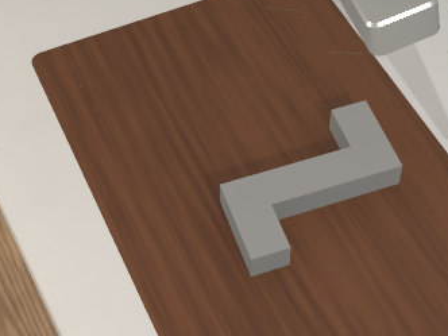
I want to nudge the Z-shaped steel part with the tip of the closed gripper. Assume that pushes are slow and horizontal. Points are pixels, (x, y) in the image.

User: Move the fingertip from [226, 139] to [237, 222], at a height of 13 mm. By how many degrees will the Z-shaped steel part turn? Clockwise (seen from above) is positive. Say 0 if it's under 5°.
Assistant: -22
